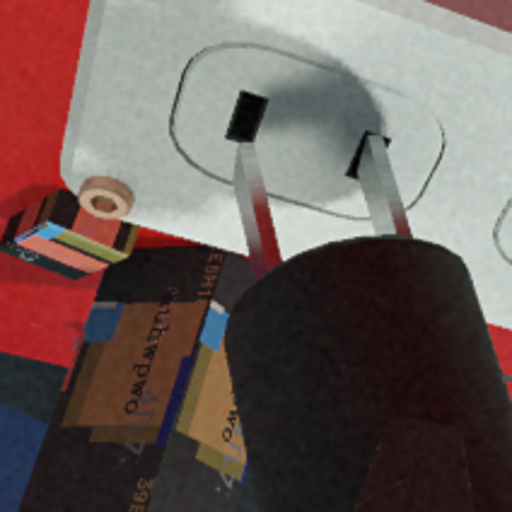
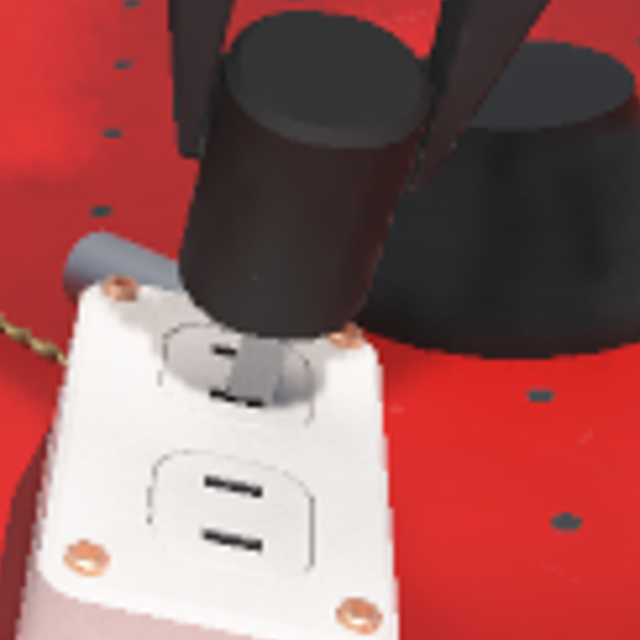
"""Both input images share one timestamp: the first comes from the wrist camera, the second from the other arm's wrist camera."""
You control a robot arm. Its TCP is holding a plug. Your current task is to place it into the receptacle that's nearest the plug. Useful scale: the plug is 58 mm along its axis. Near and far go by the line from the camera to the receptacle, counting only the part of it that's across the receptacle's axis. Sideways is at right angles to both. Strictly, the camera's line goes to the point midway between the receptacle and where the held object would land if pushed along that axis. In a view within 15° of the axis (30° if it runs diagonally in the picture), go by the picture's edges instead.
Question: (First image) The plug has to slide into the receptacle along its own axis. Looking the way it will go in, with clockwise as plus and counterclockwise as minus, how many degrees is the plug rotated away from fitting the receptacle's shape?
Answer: -7°

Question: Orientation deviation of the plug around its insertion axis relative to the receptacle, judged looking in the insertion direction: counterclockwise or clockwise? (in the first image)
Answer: counterclockwise

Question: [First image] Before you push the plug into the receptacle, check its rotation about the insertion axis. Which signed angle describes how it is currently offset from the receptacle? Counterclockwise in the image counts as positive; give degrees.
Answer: +7°

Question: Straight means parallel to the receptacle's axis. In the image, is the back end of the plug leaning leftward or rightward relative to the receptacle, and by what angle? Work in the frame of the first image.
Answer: Rightward, 23°

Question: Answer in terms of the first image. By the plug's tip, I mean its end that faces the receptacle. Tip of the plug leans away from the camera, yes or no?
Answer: No

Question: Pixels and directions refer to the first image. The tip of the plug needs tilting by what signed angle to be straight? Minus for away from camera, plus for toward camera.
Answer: -4°

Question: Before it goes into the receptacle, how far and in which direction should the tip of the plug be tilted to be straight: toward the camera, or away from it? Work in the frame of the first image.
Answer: 4° away from the camera

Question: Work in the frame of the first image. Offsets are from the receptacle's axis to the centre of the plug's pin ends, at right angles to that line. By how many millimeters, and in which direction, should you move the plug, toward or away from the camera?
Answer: 0.7 mm away from the camera

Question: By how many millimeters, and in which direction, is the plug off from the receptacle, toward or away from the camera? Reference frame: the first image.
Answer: 0.7 mm toward the camera

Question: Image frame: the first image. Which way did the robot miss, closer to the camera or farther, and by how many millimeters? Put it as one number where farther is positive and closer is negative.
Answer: -0.7 mm
